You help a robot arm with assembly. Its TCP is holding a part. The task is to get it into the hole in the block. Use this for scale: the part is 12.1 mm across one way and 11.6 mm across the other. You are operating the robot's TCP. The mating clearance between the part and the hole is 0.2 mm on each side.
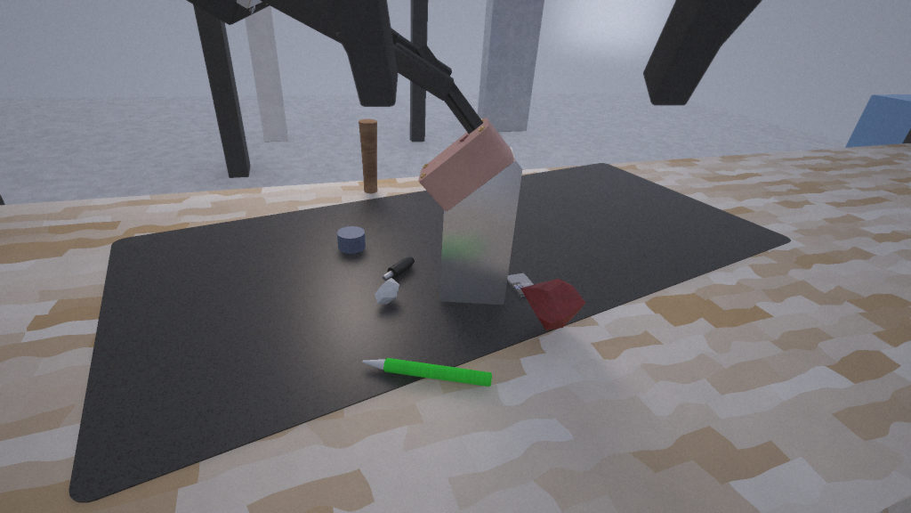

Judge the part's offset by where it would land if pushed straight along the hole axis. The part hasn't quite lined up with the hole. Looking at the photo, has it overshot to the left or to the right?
It has overshot to the right.

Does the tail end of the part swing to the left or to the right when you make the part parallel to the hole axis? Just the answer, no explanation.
left

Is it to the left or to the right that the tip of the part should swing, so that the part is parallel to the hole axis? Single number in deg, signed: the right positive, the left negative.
2

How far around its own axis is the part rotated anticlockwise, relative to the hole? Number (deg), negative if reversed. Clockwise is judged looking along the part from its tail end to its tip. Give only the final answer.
0

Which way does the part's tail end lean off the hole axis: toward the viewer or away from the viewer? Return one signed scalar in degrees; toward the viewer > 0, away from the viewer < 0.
-10

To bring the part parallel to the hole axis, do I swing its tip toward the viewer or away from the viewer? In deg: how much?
10° away

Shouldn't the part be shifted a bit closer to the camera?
No

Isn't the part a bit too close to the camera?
Yes
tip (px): (476, 128)
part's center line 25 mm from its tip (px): (453, 96)
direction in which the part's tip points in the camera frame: [0.62, 0.76, 0.21]
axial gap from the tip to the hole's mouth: 7.7 mm
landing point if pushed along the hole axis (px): (483, 137)
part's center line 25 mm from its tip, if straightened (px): (452, 97)
